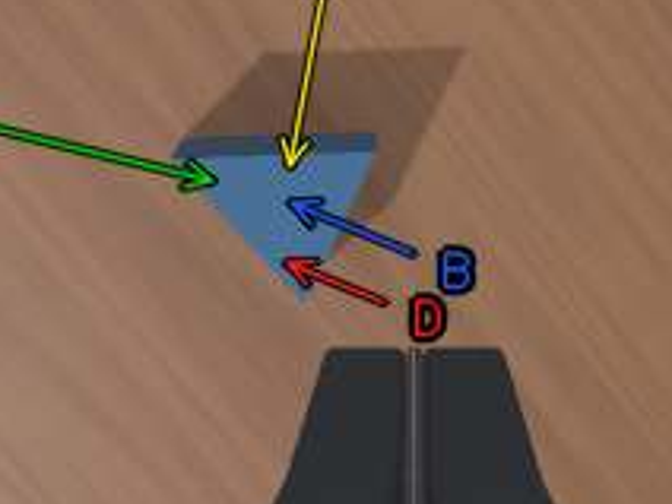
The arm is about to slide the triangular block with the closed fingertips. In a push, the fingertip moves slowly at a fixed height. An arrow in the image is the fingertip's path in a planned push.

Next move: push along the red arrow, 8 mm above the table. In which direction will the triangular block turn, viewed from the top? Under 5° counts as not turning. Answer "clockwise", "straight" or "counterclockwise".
clockwise
